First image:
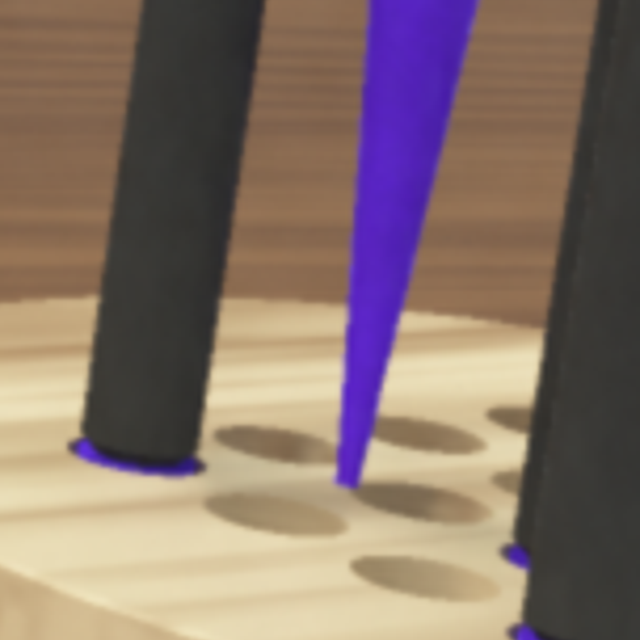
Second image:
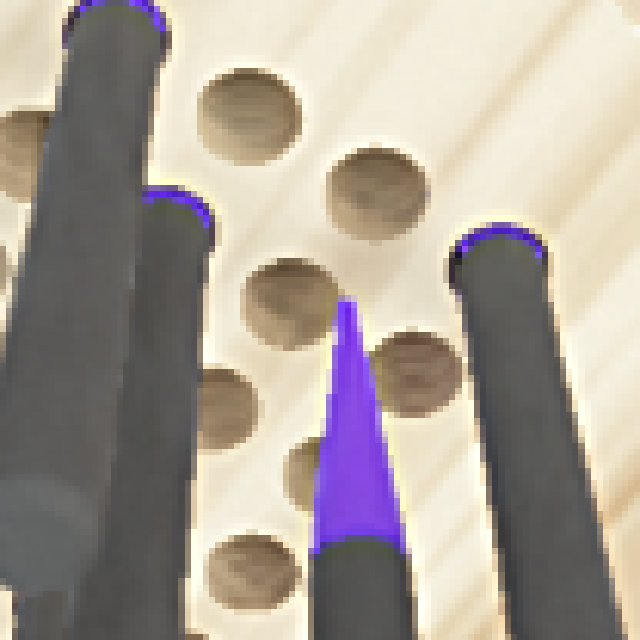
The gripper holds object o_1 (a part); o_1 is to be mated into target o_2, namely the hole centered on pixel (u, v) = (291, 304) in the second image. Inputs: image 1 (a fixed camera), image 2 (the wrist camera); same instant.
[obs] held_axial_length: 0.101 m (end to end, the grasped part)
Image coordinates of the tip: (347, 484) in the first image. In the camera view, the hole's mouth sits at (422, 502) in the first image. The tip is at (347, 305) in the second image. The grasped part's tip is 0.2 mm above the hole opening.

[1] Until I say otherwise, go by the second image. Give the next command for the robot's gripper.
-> Shift the part 4.6 mm left. Then guide it straight in.
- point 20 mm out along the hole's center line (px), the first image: (472, 179)
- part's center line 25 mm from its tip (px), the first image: (410, 81)
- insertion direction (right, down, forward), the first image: [-0.11, 0.98, 0.18]
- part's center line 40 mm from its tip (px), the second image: (362, 613)
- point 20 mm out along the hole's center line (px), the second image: (291, 441)
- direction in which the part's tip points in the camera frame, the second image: [0.00, -0.43, 0.90]
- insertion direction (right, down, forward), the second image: [0.00, -0.43, 0.90]
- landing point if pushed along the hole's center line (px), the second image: (347, 304)
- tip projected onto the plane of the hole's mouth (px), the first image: (346, 486)
